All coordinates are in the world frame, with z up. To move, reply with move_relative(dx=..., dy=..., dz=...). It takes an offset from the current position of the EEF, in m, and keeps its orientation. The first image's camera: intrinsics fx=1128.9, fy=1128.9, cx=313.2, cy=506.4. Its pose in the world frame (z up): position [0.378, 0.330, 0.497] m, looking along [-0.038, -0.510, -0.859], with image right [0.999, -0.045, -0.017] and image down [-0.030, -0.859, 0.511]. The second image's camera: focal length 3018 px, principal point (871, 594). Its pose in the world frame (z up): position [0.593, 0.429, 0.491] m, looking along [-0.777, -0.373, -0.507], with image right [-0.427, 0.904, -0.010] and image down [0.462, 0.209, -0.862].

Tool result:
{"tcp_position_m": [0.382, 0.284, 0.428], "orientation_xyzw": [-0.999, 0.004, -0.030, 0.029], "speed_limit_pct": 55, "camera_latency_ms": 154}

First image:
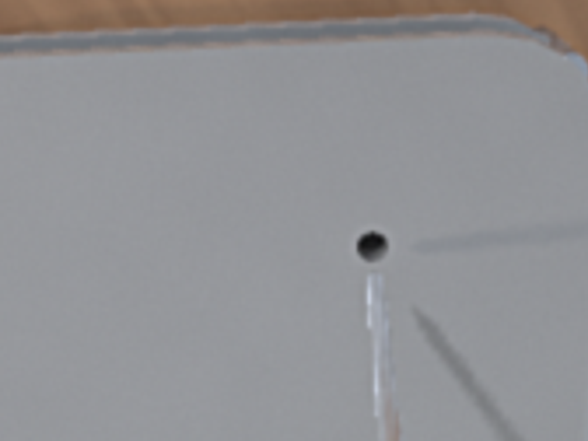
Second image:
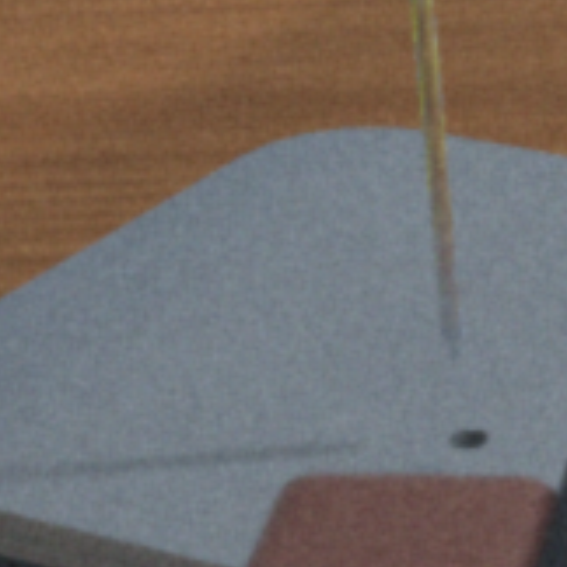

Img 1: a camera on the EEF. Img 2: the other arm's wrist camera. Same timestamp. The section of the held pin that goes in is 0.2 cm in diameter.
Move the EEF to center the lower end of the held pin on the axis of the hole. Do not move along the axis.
move_relative(dx=0.000, dy=0.001, dz=0.000)
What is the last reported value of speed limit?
55%
